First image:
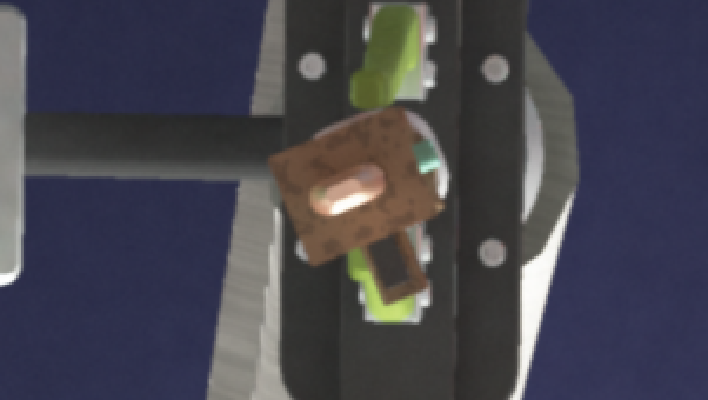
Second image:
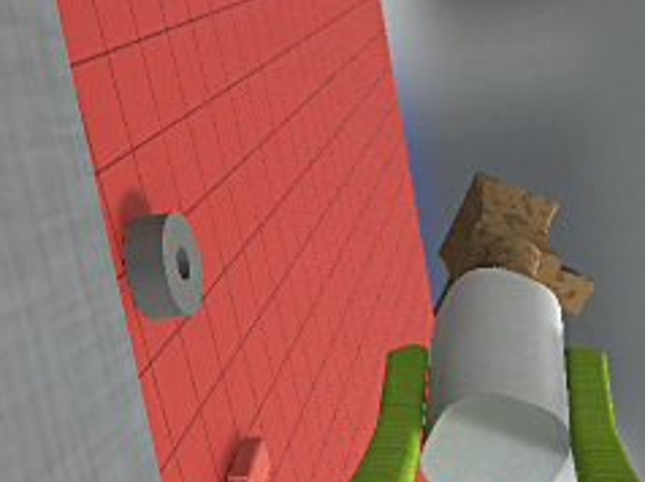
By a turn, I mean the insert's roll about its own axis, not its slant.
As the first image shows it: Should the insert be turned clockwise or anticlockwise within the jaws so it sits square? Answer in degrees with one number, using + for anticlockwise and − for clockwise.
-24

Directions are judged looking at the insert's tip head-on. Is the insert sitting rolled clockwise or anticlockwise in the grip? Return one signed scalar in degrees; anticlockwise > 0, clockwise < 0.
24

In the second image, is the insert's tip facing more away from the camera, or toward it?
Away

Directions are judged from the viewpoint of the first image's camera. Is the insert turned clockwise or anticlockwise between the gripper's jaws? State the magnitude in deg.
Anticlockwise, 24°
